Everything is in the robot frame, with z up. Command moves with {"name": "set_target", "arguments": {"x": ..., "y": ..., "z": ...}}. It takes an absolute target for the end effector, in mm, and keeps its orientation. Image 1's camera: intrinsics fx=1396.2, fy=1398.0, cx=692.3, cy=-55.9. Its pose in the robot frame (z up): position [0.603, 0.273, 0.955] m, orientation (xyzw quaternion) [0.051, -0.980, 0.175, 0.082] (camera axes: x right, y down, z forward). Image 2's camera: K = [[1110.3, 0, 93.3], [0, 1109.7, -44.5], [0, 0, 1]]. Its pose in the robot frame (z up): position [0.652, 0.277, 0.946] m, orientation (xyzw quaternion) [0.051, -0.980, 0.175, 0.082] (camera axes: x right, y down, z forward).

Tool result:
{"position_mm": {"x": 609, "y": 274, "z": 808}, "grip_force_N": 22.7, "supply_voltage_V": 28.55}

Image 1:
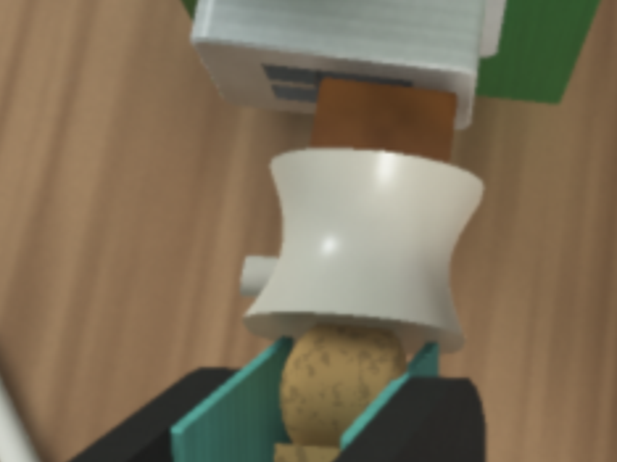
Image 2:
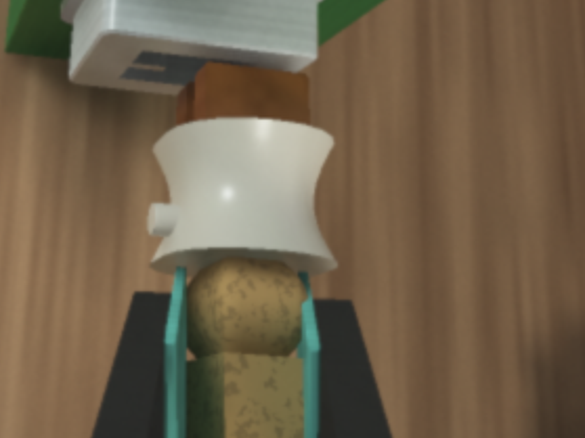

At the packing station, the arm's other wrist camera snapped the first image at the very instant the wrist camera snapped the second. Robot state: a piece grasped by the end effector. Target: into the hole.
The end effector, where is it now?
{"x": 609, "y": 274, "z": 808}
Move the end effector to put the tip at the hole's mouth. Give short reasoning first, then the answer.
Now at {"x": 609, "y": 274, "z": 808}
Move by {"x": 6, "y": -2, "z": -7}
x: 609 + 6 = 615
y: 274 - 2 = 272
z: 808 - 7 = 801
Final answer: {"name": "set_target", "arguments": {"x": 615, "y": 272, "z": 801}}
